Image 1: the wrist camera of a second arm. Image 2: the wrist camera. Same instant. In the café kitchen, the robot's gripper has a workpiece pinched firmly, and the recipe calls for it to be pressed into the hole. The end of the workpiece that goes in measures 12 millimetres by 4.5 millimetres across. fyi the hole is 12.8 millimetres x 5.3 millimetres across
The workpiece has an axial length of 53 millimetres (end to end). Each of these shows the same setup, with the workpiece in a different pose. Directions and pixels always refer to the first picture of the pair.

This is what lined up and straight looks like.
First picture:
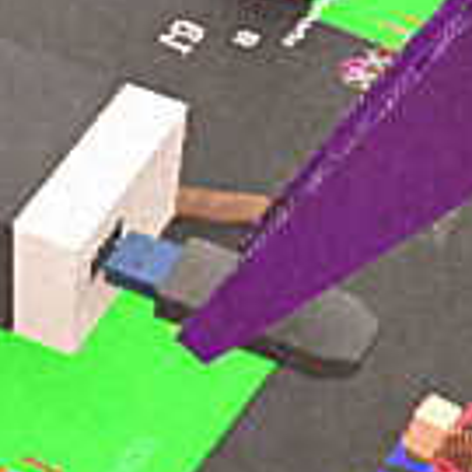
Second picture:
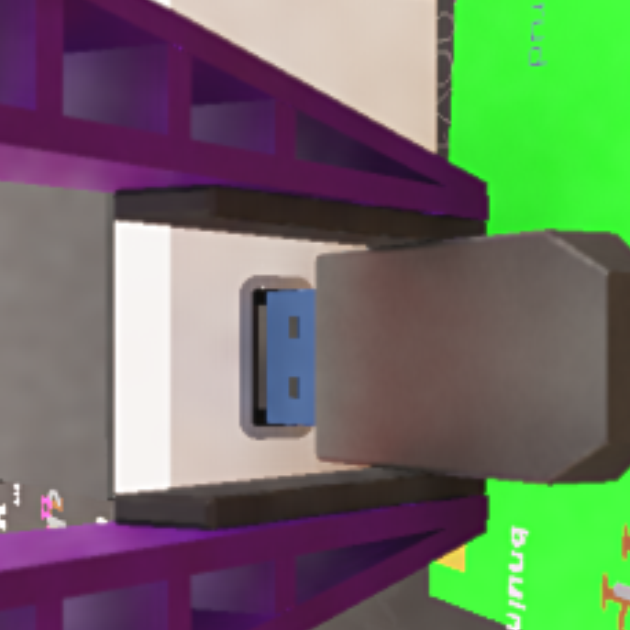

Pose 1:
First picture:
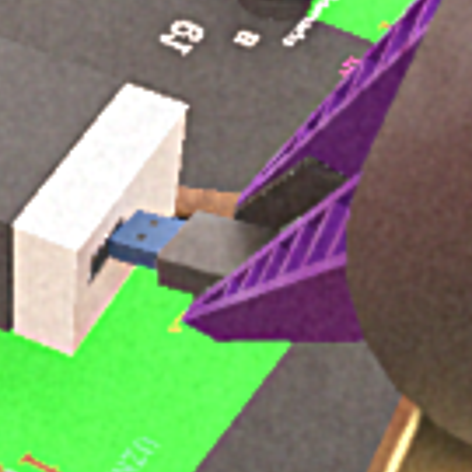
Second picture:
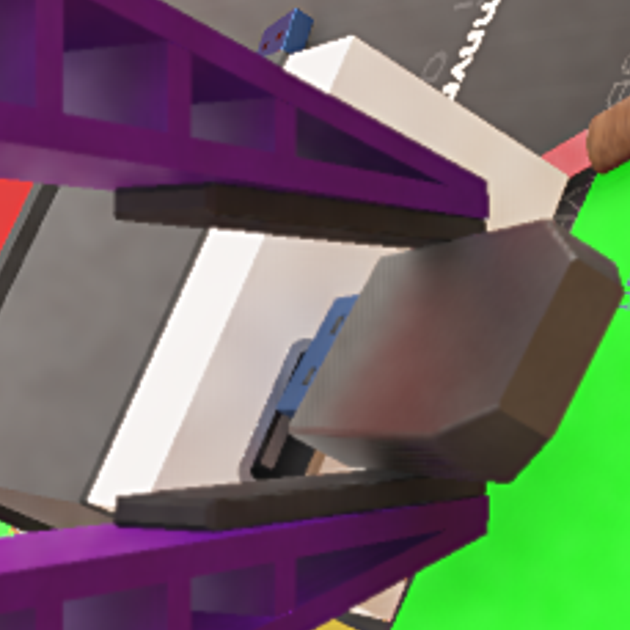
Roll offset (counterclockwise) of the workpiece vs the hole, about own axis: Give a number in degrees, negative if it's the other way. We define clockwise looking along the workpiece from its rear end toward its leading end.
-4

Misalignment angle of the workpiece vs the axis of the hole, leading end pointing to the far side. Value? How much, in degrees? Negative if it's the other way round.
+9

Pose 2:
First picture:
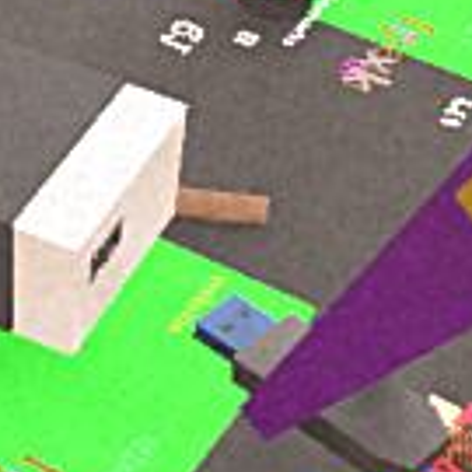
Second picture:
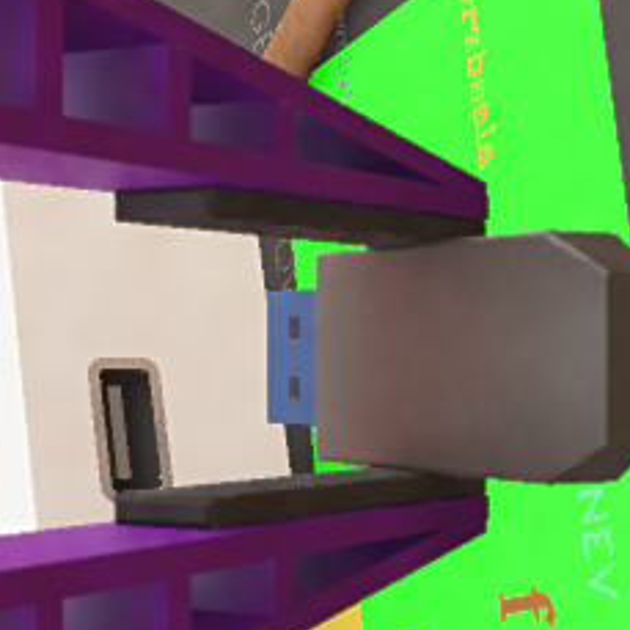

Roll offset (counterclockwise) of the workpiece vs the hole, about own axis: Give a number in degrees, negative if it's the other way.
0

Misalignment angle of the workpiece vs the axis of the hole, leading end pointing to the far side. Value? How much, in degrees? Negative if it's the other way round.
+14

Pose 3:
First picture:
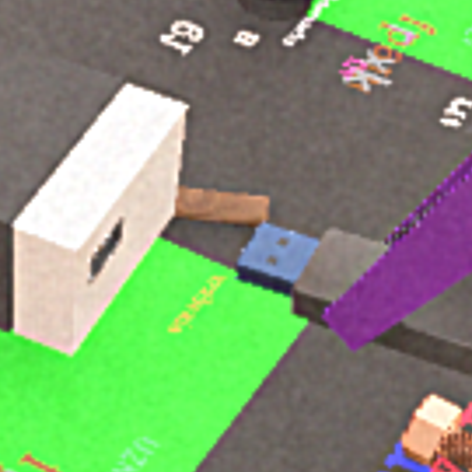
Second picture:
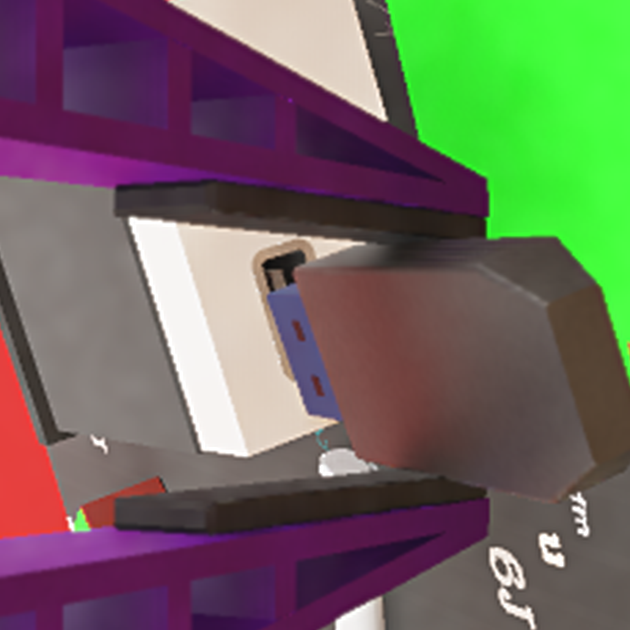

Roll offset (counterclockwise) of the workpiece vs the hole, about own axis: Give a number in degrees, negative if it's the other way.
+2

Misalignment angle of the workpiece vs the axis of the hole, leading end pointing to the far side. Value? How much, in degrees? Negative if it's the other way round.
+2

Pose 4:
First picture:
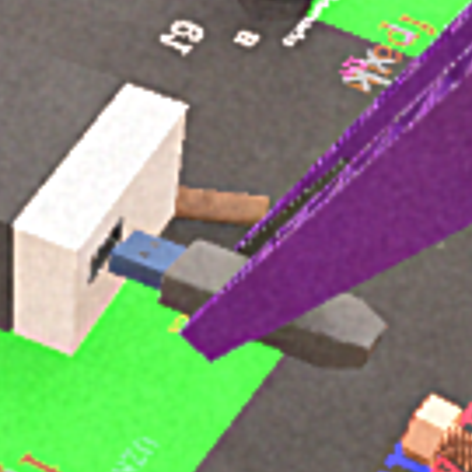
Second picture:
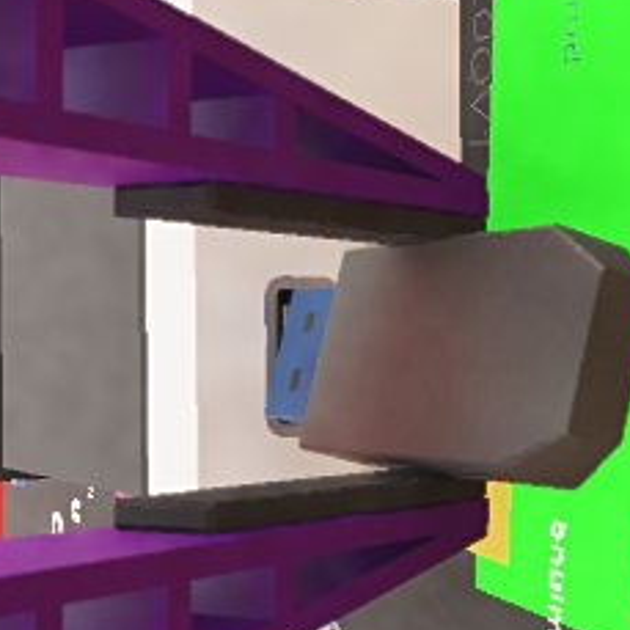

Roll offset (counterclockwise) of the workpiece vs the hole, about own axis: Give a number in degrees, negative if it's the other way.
-15

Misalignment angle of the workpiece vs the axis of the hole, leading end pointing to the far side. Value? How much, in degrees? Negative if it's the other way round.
0
